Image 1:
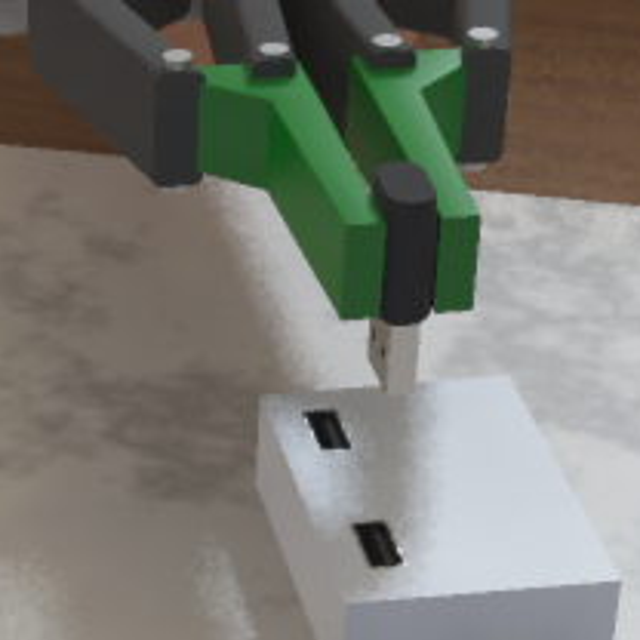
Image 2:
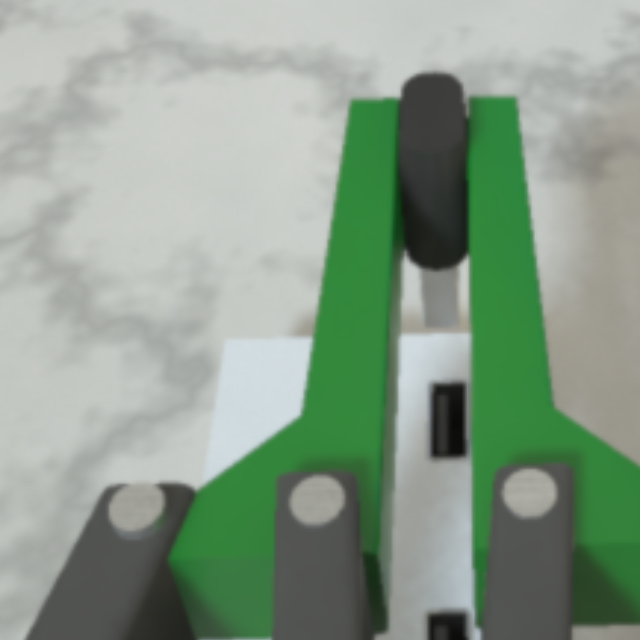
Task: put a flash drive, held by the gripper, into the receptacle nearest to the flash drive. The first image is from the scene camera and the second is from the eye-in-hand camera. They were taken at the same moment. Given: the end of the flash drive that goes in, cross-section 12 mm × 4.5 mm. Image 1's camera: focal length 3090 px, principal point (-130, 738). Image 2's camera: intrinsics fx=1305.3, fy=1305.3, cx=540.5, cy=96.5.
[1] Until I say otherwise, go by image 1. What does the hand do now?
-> It's lined up and straight, so slide it straight in.
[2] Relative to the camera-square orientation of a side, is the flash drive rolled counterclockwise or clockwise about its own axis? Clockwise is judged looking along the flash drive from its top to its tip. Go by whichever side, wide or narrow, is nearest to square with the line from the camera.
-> counterclockwise
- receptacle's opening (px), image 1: (378, 544)
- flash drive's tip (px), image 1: (390, 375)
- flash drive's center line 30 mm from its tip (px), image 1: (405, 190)
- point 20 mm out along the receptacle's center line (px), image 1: (386, 431)
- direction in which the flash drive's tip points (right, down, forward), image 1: [0.03, 0.81, 0.59]
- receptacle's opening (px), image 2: (448, 419)
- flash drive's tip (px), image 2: (441, 290)
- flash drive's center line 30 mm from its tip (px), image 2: (432, 119)
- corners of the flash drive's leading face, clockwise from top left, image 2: (424, 254), (458, 254), (459, 327), (422, 328)
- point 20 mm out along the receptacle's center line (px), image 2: (444, 333)
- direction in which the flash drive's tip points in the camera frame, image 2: [-0.02, 0.74, 0.67]
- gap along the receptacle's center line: 29.4 mm
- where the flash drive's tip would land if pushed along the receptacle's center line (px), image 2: (448, 421)
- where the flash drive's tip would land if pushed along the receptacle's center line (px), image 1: (378, 543)
